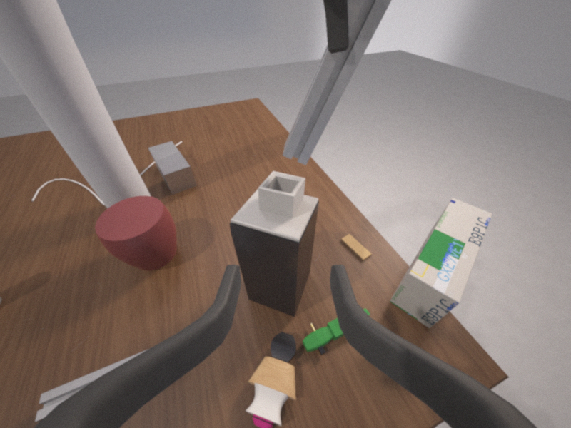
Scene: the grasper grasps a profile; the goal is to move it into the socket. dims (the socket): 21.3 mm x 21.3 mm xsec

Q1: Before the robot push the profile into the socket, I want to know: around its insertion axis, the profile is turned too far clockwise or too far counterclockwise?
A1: Too far counterclockwise

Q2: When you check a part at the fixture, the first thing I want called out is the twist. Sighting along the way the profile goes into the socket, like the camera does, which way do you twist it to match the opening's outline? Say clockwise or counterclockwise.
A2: clockwise

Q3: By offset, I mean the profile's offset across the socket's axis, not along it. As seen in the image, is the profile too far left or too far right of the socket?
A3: Too far right

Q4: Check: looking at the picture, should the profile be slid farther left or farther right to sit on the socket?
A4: Farther left

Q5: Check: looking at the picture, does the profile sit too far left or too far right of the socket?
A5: Too far right

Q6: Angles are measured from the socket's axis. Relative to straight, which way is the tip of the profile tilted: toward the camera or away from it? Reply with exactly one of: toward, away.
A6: away

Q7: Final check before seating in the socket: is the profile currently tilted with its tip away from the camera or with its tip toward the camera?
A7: It is tilted with its tip 3° away from the camera.

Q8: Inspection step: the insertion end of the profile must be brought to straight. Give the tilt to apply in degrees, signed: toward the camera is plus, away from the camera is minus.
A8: 3°

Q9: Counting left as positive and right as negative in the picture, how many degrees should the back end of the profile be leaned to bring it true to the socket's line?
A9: 20°

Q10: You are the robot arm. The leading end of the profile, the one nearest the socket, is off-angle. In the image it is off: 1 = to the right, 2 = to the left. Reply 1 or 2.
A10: 2

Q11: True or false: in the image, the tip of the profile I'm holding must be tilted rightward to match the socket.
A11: True

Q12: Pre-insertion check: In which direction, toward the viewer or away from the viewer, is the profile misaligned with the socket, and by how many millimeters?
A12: Away from the viewer, 15.0 mm

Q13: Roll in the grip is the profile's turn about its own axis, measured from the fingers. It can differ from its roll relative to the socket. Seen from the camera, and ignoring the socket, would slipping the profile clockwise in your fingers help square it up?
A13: Yes

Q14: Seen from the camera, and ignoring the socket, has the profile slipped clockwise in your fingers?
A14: No

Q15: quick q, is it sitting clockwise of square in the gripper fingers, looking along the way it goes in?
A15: no
